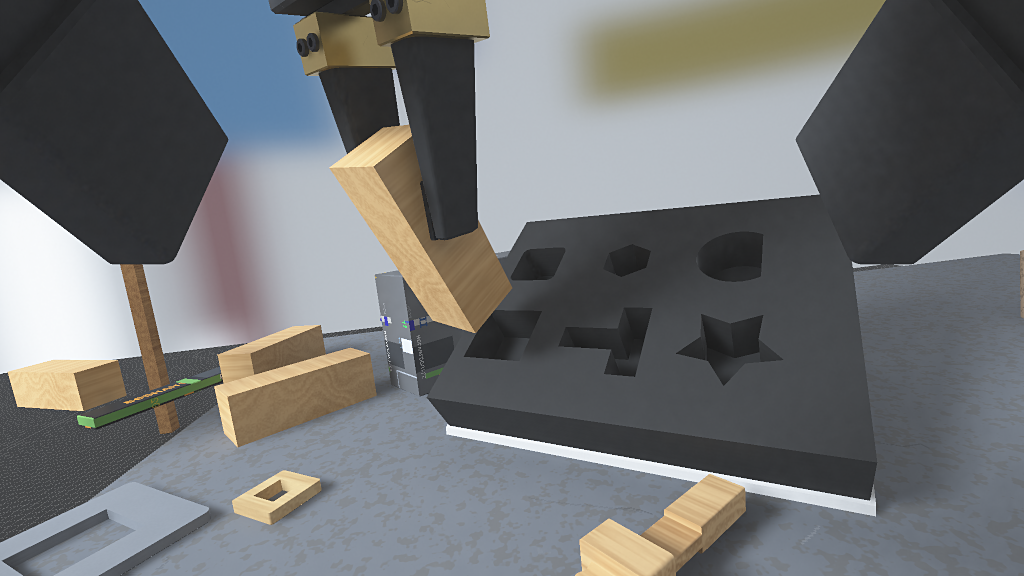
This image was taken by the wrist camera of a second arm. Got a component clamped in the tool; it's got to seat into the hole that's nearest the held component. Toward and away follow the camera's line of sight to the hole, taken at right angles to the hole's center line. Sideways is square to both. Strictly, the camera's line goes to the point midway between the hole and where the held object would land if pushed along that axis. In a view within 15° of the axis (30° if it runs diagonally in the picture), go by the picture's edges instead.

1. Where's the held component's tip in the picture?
x=472, y=304
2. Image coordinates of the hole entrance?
x=503, y=333
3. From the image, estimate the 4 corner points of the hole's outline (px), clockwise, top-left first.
x=489, y=309, x=542, y=310, x=519, y=361, x=463, y=356
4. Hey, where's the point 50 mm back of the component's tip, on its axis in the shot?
x=416, y=210
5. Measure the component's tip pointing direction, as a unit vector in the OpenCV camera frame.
[0.36, 0.72, 0.59]
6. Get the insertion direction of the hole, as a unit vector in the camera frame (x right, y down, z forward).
[0.36, 0.72, 0.59]
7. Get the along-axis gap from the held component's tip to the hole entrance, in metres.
0.0273 m
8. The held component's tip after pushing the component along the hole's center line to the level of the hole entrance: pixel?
x=496, y=345
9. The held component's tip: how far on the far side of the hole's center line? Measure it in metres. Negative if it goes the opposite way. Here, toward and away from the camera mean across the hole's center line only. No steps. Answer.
-0.0046
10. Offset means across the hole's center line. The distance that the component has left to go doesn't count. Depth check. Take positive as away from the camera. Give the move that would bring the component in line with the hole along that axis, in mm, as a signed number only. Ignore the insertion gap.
+4.6
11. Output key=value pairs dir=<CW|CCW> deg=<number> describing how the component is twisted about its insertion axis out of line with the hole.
dir=CW deg=13
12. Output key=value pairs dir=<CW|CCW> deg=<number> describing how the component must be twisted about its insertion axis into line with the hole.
dir=CCW deg=13
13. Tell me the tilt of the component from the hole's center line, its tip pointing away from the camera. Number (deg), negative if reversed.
0
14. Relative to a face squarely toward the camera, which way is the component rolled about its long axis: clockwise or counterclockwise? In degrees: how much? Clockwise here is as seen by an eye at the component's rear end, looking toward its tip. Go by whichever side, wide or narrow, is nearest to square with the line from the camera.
Counterclockwise, 31°
